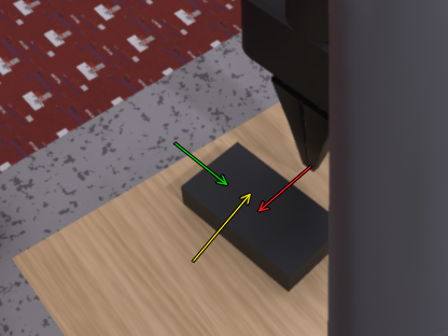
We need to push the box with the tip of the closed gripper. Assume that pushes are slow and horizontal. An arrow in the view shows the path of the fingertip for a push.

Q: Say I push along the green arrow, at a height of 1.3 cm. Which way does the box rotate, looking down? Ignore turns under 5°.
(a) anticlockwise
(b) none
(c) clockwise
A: b

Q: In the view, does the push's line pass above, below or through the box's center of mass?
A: Through it

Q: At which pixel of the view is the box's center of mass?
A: (261, 213)

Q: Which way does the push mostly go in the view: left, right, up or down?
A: right

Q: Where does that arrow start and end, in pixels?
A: From (175, 143) to (226, 184)
